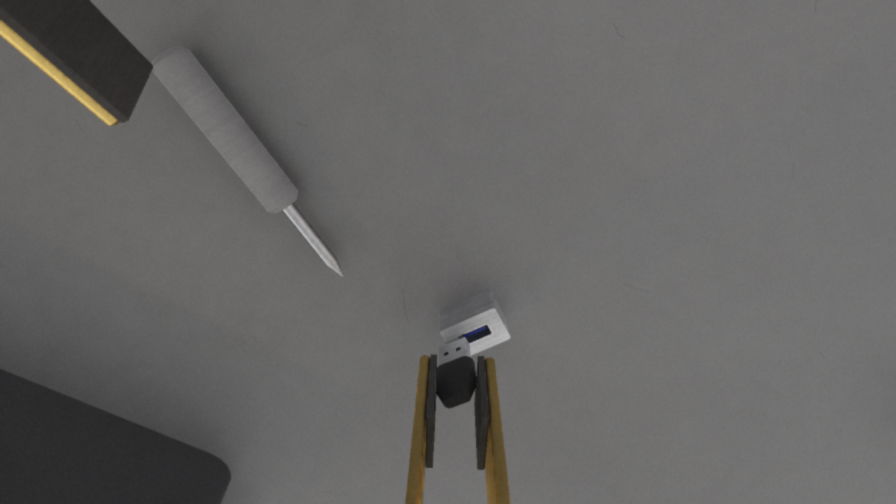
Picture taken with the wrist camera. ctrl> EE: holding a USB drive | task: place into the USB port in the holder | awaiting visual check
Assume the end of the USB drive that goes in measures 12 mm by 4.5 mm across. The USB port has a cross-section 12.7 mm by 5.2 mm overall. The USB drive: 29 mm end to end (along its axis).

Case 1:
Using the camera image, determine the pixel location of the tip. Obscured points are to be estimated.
(454, 345)

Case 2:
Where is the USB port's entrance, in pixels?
(475, 335)

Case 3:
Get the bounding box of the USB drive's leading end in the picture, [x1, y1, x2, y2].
[438, 336, 469, 354]

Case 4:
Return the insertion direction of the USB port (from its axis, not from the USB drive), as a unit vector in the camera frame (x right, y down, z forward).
[-0.05, -0.43, 0.90]

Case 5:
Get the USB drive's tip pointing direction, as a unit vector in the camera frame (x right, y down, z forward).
[-0.02, -0.47, 0.88]

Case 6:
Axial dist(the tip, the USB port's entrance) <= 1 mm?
Yes

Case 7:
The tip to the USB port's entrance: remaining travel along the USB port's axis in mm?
1 mm

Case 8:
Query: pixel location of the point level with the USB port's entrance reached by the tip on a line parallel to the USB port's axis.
(453, 344)

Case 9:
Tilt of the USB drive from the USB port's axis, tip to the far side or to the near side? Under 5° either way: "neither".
neither

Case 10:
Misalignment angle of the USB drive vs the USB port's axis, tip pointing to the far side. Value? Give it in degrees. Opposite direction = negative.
-3

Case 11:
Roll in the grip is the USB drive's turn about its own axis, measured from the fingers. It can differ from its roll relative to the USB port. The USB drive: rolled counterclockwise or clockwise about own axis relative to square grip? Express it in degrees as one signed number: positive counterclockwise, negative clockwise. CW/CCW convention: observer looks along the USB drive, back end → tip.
28

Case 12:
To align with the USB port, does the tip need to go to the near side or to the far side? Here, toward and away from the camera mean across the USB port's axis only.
Near side

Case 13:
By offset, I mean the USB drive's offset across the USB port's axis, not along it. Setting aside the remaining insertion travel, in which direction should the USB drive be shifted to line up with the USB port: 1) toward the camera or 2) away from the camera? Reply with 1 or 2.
1

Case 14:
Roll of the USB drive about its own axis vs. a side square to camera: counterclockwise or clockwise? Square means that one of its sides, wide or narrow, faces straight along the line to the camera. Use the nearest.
Counterclockwise
